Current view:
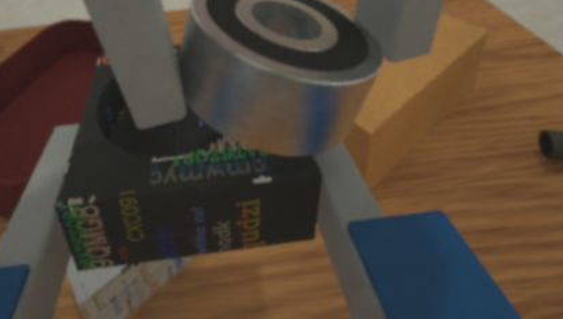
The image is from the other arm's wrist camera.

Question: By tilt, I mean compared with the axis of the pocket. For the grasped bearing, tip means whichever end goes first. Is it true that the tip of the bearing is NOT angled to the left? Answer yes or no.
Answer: no
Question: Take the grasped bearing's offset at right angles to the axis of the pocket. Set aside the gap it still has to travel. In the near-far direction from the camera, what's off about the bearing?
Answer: It's too near the camera.
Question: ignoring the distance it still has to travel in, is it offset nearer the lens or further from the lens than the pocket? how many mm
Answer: nearer the lens, 17 mm
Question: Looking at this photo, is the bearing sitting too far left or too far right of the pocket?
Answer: It's sitting too far right.
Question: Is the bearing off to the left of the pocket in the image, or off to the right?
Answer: It's off to the right.
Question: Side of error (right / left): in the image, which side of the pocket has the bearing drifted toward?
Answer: Right
